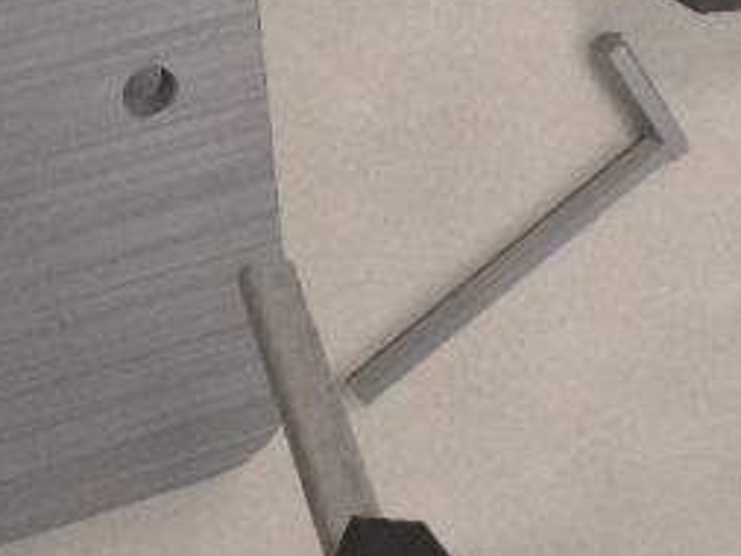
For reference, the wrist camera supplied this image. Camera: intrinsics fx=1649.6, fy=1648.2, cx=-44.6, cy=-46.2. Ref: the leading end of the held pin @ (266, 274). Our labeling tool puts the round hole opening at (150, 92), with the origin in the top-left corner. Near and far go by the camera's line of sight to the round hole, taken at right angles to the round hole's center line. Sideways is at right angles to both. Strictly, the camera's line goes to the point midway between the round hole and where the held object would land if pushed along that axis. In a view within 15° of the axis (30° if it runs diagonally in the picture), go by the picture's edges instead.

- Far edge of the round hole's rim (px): (164, 110)
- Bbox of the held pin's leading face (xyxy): [236, 255, 295, 293]
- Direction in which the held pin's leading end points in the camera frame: [-0.12, -0.64, 0.76]
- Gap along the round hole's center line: 29 mm
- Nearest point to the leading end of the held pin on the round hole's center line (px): (288, 251)
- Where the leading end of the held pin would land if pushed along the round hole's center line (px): (131, 112)

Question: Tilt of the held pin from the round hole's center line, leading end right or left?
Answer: Right

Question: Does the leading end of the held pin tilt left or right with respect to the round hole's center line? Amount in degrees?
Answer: Right, 18°

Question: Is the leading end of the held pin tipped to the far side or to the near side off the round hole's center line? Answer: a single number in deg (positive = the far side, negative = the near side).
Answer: -12

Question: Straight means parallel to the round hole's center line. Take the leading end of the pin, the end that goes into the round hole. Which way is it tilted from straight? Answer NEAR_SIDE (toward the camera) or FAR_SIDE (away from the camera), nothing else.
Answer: NEAR_SIDE

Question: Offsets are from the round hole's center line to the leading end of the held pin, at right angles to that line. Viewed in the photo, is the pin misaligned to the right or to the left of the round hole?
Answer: Left

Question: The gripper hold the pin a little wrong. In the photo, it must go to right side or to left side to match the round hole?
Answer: Right side

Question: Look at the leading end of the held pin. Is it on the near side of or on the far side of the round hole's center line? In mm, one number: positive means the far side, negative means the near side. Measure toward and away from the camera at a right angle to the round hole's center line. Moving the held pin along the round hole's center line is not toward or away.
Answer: 0
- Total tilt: 21°
